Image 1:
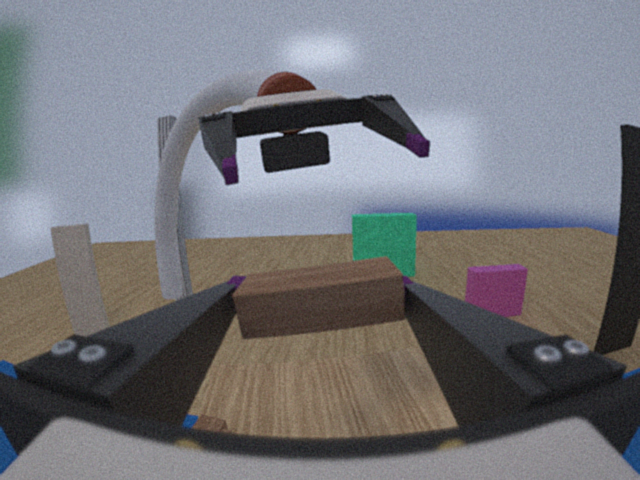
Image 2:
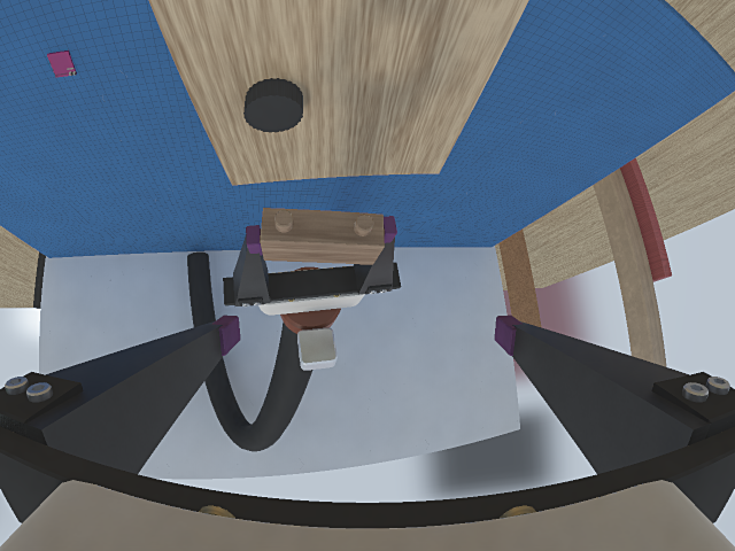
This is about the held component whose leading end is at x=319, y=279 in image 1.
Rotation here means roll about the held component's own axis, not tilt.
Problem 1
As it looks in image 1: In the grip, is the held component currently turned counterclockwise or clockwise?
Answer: Counterclockwise

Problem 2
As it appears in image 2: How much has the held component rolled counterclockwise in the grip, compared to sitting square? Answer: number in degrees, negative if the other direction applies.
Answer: -7.6
